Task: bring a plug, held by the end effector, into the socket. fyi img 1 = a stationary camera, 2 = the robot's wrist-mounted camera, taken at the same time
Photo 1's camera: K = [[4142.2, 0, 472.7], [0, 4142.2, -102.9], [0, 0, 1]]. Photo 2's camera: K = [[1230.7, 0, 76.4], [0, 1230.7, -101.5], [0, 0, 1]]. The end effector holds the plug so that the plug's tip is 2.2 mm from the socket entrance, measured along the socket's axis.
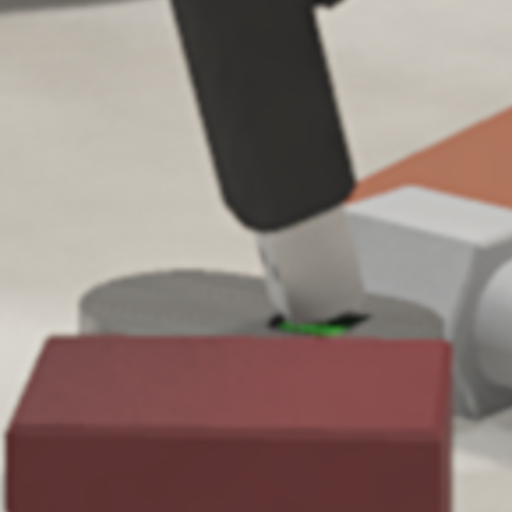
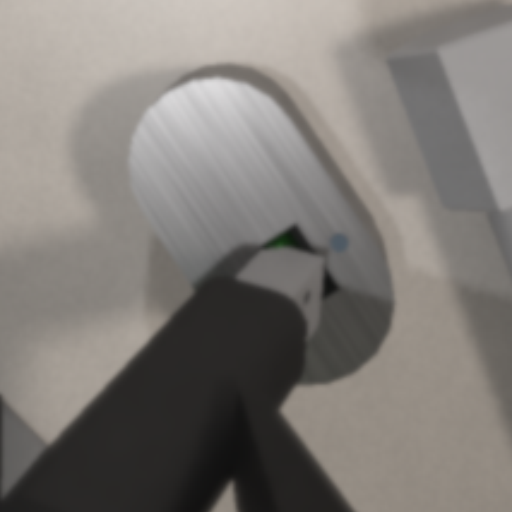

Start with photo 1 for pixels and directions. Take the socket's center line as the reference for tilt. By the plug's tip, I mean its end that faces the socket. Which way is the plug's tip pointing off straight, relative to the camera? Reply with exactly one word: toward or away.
away
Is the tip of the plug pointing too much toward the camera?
No
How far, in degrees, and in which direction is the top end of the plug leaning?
12° to the left
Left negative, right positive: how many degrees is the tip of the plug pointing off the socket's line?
12°
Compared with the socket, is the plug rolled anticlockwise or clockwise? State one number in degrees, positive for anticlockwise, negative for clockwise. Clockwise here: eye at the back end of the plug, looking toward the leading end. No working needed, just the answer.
-41
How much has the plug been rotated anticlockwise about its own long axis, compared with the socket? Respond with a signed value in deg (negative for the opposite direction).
-41
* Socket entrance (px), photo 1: [314, 321]
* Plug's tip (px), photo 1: [316, 299]
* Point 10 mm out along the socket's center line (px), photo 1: [313, 219]
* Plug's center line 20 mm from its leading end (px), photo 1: [272, 124]
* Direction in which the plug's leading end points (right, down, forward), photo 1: [0.19, 0.85, 0.49]
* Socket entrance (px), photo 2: [288, 274]
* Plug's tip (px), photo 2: [290, 281]
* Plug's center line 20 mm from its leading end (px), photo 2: [222, 366]
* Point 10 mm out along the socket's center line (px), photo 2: [287, 300]
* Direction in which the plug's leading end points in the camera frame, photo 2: [0.48, -0.14, 0.87]
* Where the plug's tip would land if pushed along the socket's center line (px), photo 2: [290, 276]
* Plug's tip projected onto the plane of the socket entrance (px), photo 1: [317, 321]
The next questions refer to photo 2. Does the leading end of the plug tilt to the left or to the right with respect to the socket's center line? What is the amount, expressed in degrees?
17 degrees right
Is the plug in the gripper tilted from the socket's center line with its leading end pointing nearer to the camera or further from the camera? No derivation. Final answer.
Nearer
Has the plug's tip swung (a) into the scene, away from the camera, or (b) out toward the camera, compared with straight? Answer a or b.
b
